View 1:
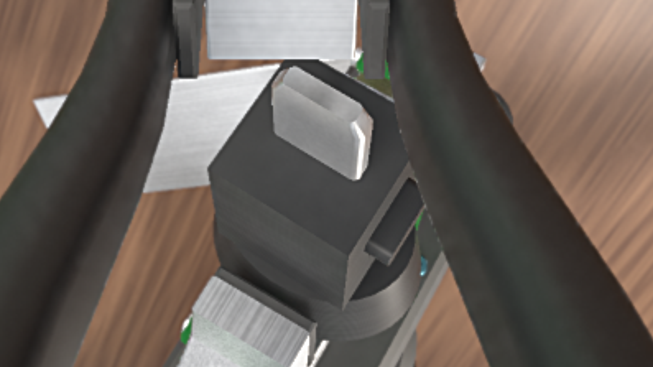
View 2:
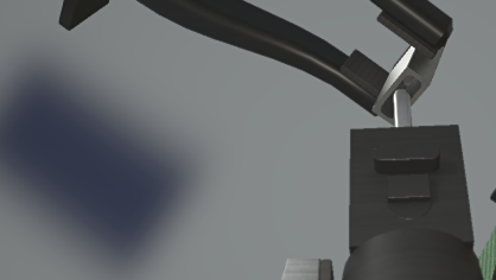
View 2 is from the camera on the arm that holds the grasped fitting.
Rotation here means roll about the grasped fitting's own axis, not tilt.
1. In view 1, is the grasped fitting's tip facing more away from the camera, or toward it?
Toward
